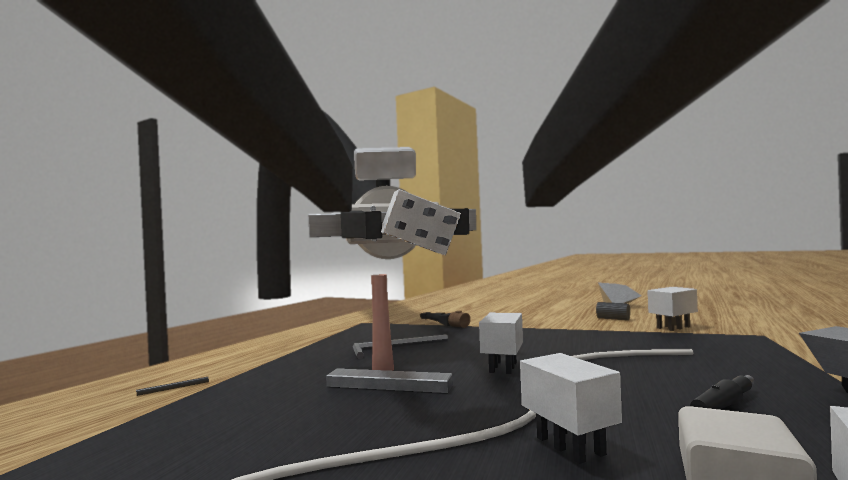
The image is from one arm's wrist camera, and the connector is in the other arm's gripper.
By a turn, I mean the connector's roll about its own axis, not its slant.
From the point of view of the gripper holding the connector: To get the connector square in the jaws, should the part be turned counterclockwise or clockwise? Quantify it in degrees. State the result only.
clockwise, 22.6°
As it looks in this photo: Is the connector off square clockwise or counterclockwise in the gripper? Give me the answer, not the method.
clockwise
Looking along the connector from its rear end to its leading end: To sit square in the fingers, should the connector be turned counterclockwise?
no
